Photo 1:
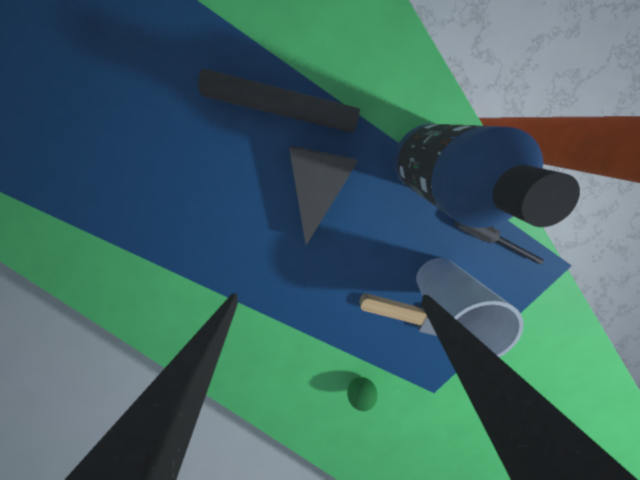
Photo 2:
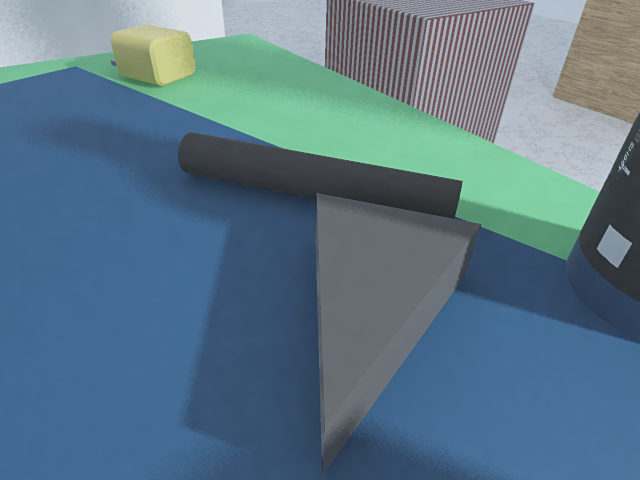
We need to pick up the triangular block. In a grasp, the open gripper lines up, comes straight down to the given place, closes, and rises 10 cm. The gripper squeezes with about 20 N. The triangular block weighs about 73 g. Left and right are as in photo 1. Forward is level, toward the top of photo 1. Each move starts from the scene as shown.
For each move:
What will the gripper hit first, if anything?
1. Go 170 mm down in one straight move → Nothing
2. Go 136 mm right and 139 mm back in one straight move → Nothing
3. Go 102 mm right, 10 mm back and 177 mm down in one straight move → The bottle
